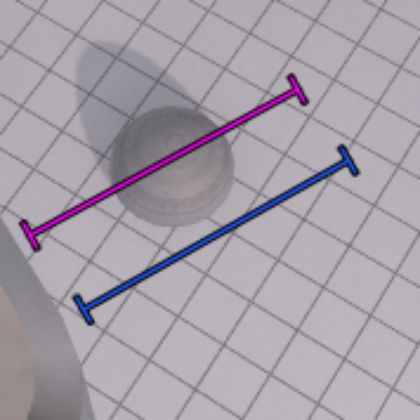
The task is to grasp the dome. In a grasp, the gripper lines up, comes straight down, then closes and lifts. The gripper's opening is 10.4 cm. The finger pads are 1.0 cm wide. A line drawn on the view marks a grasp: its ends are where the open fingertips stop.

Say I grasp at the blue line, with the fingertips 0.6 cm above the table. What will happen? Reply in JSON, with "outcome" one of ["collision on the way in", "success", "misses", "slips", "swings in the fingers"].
{"outcome": "misses"}
